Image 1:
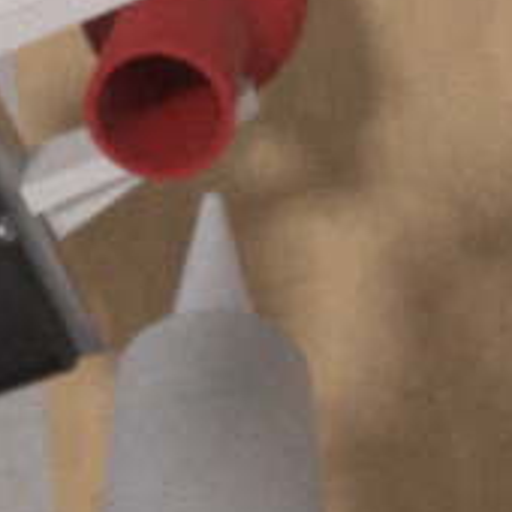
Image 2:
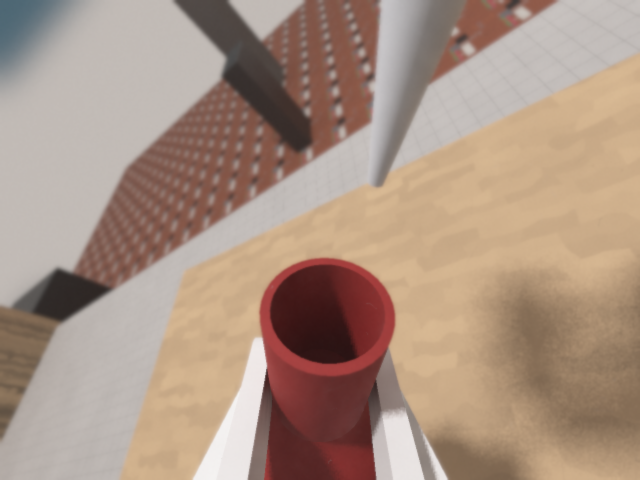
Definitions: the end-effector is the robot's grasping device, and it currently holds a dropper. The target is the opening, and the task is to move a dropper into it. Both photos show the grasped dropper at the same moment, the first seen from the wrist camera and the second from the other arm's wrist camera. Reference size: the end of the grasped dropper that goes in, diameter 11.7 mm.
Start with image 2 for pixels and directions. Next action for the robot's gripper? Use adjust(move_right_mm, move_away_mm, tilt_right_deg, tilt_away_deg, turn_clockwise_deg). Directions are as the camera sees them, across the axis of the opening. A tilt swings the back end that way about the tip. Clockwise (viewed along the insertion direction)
adjust(-4.3, -8.9, -3, -4, 0)
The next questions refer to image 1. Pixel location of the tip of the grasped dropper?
(212, 200)
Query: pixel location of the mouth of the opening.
(159, 114)
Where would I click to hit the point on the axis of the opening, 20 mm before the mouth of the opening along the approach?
(140, 179)
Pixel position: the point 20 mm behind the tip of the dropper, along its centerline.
(213, 294)
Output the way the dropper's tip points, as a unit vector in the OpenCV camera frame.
[0.00, -0.57, 0.82]
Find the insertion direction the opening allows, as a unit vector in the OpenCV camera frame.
[0.08, -0.53, 0.84]
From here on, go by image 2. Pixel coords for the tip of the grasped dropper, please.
(375, 182)
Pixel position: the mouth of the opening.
(327, 308)
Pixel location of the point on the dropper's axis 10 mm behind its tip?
(393, 113)
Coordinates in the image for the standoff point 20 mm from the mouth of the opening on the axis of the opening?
(337, 218)
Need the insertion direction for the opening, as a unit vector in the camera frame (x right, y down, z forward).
[-0.04, 0.71, 0.70]
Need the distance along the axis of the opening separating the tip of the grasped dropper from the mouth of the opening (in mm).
20
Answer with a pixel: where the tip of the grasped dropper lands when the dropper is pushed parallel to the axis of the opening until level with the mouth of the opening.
(358, 271)
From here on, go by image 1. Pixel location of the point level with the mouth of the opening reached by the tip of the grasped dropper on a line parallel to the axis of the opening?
(222, 132)
